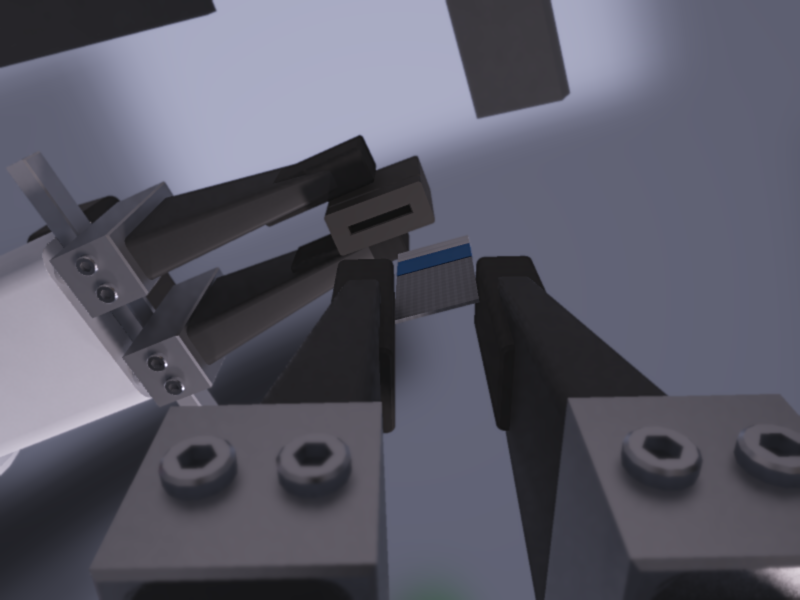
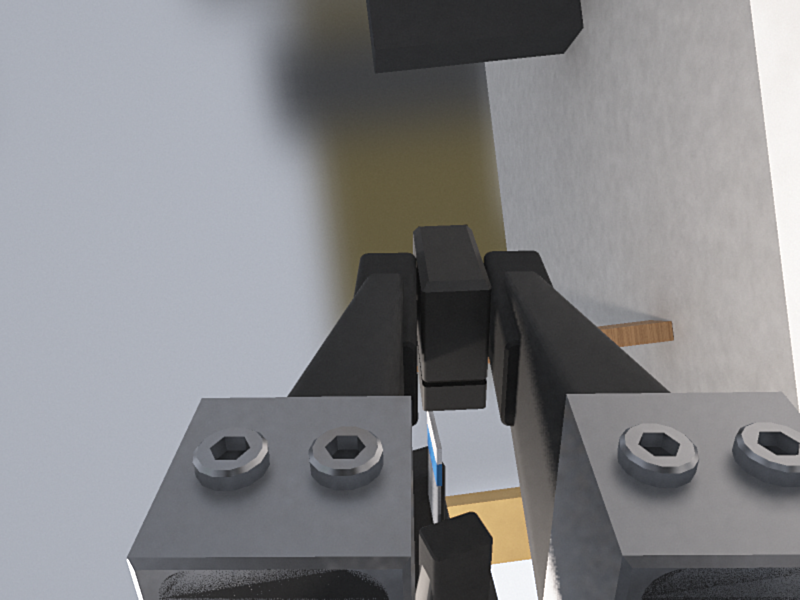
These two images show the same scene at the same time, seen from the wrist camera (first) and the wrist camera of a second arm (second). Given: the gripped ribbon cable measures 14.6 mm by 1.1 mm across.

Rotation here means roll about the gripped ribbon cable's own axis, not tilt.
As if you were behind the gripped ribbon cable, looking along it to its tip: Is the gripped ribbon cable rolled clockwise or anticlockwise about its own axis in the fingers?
Anticlockwise

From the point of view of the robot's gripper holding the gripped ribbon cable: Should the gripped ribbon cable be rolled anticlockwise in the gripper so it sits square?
No

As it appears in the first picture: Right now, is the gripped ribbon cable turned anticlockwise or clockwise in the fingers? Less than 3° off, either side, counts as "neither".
Anticlockwise

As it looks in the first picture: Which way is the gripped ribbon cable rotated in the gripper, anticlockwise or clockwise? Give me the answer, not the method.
Anticlockwise
